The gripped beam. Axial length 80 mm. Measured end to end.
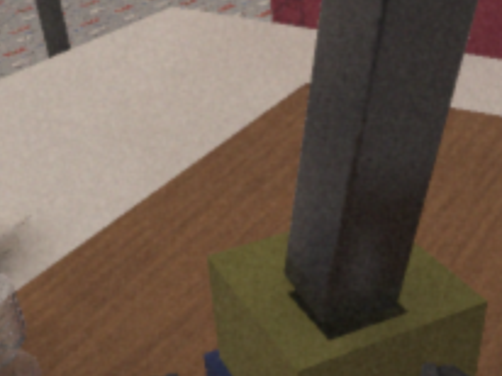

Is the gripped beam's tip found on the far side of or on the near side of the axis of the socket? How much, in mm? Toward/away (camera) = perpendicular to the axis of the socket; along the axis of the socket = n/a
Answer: 2.1 mm to the far side
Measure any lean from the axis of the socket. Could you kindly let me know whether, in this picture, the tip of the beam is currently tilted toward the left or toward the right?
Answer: The tip is tilted toward the left.
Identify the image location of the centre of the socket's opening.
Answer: [346, 302]
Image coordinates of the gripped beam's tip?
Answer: [339, 288]
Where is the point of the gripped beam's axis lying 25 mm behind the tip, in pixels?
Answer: [359, 190]
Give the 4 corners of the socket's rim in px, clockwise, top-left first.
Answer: [286, 292], [361, 268], [409, 312], [329, 341]
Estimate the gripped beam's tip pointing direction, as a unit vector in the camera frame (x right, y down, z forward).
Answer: [-0.11, 0.75, 0.65]
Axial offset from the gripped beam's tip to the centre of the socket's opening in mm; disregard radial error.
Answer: 2.5 mm
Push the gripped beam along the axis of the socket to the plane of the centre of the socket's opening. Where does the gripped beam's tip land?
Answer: [339, 297]
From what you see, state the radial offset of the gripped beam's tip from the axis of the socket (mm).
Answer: 2.5
